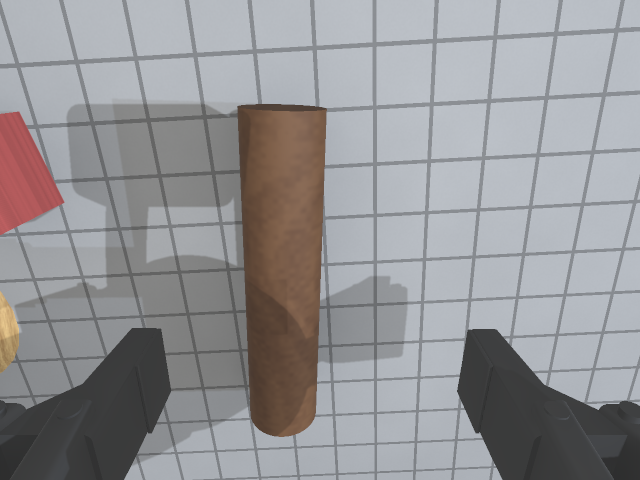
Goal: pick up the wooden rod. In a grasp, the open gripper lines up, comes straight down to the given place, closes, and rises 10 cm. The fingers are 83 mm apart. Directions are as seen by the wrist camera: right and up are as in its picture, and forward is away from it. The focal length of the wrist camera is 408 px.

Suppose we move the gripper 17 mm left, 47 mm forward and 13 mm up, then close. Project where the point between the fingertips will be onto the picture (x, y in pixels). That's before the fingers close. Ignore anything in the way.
[273, 293]

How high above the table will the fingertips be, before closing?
10 mm

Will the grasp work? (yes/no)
yes
